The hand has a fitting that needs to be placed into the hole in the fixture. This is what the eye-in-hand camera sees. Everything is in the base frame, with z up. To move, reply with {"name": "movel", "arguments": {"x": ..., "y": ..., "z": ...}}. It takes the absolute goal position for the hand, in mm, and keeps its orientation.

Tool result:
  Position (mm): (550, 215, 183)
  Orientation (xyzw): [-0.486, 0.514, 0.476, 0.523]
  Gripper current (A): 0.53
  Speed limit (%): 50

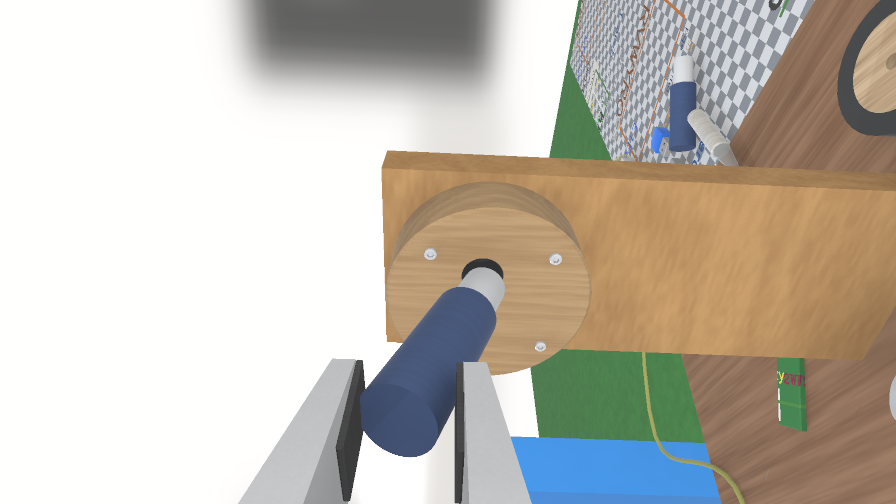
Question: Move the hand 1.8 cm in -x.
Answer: {"name": "movel", "arguments": {"x": 532, "y": 215, "z": 183}}
